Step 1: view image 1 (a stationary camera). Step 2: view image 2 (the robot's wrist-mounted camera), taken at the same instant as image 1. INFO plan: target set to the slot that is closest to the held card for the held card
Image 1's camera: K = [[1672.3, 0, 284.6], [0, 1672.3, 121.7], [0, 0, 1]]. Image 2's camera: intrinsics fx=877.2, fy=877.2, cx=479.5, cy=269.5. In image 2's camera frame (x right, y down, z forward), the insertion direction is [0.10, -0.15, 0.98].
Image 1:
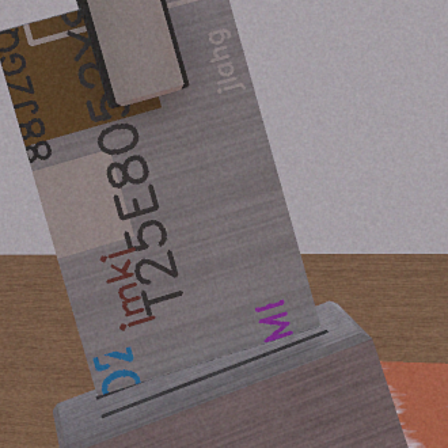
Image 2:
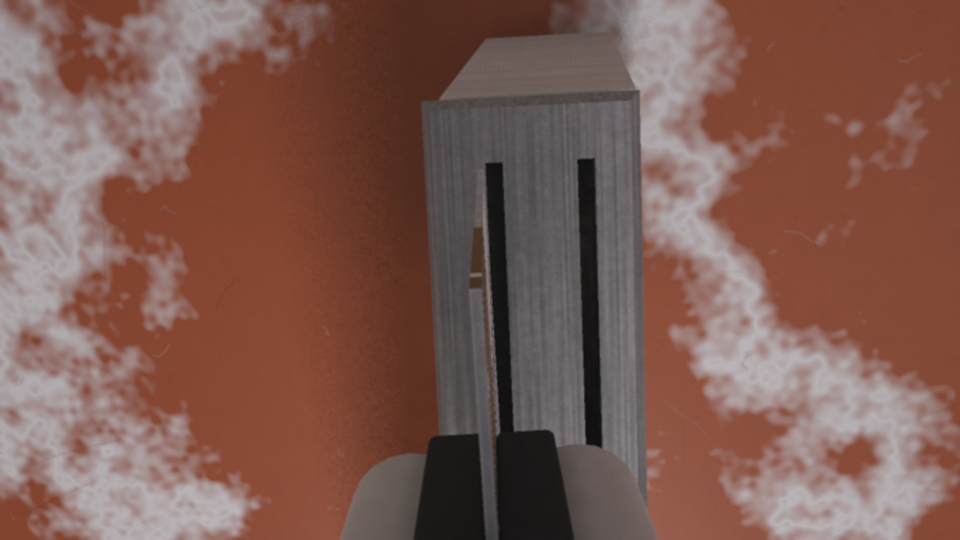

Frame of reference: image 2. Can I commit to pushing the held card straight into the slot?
No. Tilt the held card's back end 6° left and 3° up in the image, pivoting on its tip. Move the held card 1.4 mm right. Then guide it straight in.
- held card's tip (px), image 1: [210, 360]
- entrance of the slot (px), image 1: [215, 373]
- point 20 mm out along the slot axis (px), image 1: [188, 294]
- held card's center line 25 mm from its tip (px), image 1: [180, 257]
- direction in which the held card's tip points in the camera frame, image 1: [0.27, 0.96, 0.06]
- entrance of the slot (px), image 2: [500, 322]
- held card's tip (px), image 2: [490, 324]
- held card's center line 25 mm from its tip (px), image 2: [491, 371]
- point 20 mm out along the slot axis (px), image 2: [490, 349]
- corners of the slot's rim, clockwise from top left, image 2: [485, 162], [502, 162], [515, 473], [499, 473]
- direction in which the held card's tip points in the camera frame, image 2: [0.01, -0.21, 0.98]
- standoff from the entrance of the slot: 3.7 mm
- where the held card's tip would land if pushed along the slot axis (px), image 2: [492, 320]
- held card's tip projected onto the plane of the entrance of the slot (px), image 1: [215, 375]

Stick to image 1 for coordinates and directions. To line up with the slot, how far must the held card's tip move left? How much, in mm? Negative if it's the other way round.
-0.3

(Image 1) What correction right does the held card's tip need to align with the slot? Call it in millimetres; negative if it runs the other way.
0.3

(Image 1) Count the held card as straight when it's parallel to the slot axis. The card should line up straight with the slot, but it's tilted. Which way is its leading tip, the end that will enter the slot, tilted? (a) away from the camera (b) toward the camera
b
